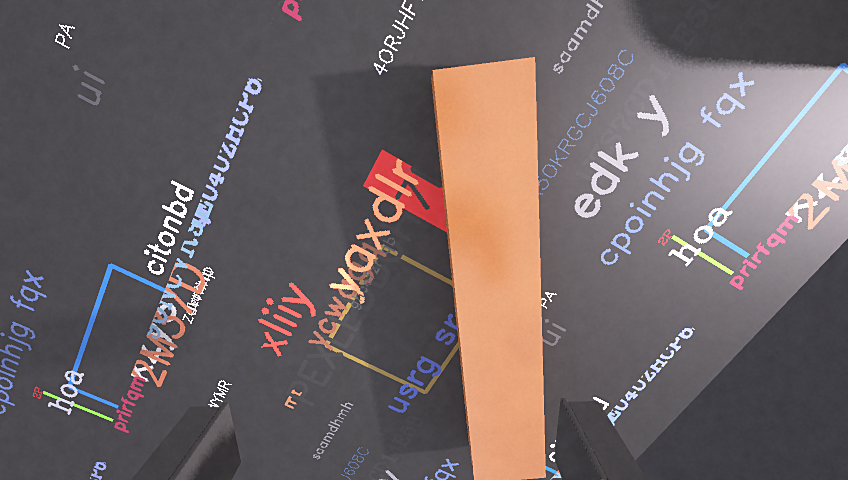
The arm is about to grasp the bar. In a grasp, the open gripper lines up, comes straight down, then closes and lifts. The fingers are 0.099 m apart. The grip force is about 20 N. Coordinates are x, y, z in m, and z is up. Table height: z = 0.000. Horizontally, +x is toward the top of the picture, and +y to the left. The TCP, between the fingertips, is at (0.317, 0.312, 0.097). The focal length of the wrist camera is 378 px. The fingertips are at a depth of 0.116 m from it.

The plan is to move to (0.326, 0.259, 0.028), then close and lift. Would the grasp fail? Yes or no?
No

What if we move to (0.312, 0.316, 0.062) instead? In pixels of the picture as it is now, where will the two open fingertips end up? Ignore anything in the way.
(268, 374) and (515, 371)

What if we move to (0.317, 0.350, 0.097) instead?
(111, 432) and (431, 428)

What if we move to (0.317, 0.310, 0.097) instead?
(241, 432) and (562, 428)

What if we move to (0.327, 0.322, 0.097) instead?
(197, 406) and (526, 402)

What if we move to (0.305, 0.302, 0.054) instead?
(311, 375) and (543, 372)

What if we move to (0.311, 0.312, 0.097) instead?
(238, 448) and (554, 444)
